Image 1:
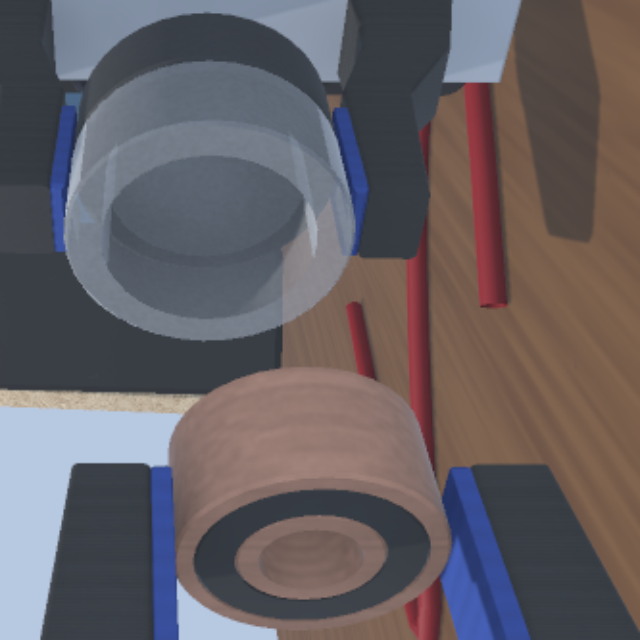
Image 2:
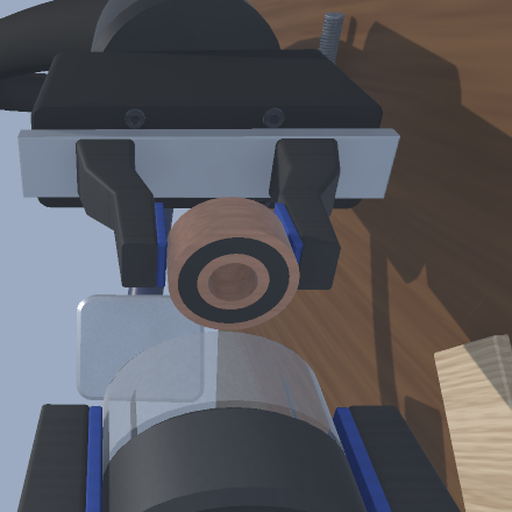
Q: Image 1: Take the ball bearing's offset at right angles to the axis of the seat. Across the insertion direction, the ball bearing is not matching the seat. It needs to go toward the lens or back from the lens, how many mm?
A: Toward the lens, 4.9 mm.
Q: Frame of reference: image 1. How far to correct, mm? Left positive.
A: 6.5 mm
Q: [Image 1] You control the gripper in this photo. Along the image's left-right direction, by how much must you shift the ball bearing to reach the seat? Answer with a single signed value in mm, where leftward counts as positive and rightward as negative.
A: +6.5 mm
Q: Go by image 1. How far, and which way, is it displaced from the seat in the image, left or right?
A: 6.5 mm right
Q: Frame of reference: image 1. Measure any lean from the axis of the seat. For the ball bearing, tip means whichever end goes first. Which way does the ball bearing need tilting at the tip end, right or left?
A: Right
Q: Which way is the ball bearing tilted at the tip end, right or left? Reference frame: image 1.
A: Left
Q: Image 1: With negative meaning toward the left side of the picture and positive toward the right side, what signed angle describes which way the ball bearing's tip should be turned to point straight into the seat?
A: +2°
